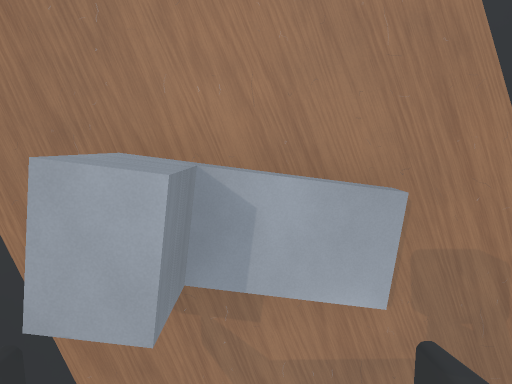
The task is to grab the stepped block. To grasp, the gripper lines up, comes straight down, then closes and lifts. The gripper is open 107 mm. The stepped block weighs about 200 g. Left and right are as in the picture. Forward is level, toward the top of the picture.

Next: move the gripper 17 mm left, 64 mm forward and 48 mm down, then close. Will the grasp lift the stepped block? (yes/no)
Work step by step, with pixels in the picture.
Open fingertips: [48, 136] and [324, 133]
Their height above the table: 29 mm
Way in: clear.
The fingers overlap it by 35 mm from their tips.
They only catch its edge, so the first finger pushes it aside.
Answer: no
